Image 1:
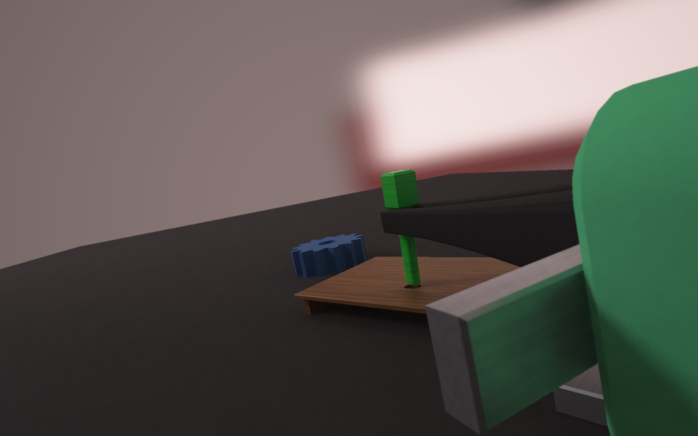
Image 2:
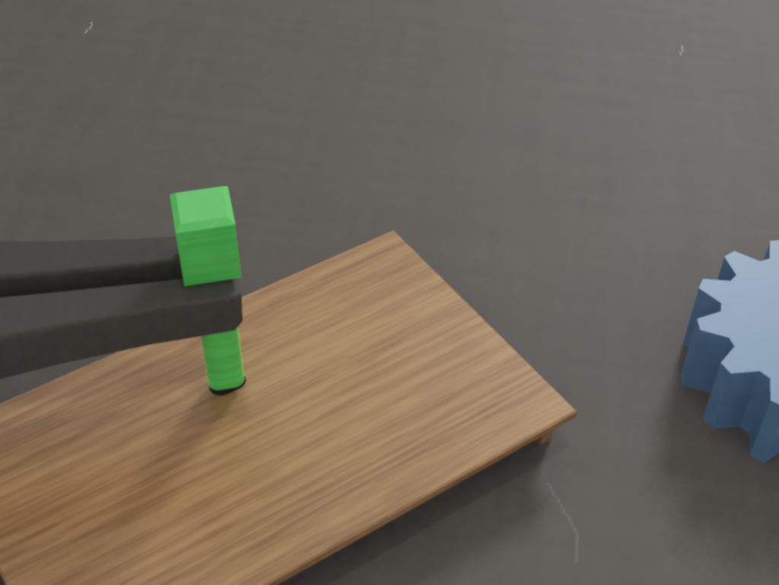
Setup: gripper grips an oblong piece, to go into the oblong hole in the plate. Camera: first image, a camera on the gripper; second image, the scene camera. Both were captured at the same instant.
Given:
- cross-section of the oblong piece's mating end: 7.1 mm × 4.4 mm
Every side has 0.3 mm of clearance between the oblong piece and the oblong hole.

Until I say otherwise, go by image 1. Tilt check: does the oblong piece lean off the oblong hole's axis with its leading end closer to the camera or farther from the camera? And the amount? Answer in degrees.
1° farther
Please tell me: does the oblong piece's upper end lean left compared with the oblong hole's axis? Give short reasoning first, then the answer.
Leading end at x=413, y=282
30 mm back along its center line: x=403, y=211
If it were straight, that would be at x=400, y=211
The difference has a component of 2.2 px right
At about 2.51 px/mm, that's 2.2 / 2.51 = 0.9 mm
Its upper end leans asin(0.9 / 30) = 2° that way, so its leading end points left
Final answer: no
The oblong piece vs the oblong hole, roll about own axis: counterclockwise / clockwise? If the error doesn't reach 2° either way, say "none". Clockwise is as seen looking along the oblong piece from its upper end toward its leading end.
clockwise
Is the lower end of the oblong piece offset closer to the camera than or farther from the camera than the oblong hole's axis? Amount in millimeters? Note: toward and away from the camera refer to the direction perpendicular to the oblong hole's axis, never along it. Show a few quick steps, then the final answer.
Image 1: leading end at x=413, y=282, oblong hole at x=412, y=286
Image 2: leading end at x=226, y=380, oblong hole at x=227, y=383
Let g be the gap along the axis, d the offset away from image 1's camera, and s the offset to the right in image 1
s ≈ 0.6 mm
In image 1 it looks 1.4 mm out along the axis: 0.95 g + 0.3 d = 1.4
In image 2 it looks -0.2 mm across the axis (right is positive): 0.88 d - 0.48 s = -0.2
Solving: g = 1.4 mm, d = 0.1 mm
Final answer: 0.1 mm farther
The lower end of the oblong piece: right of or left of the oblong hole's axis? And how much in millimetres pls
0.6 mm right
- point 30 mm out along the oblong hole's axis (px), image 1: x=400, y=215
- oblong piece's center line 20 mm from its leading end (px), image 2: x=216, y=310
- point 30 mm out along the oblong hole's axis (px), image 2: x=217, y=273
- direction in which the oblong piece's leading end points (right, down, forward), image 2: [0.00, 0.70, 0.72]
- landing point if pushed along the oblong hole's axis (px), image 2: x=226, y=385
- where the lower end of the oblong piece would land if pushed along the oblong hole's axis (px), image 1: x=414, y=286
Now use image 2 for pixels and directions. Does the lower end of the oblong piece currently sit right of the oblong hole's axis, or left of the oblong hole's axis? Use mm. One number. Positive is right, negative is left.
-0.2
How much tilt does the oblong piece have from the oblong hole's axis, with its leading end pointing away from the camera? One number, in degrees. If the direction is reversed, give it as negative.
1
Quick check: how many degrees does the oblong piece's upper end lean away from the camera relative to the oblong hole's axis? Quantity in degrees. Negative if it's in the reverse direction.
-1
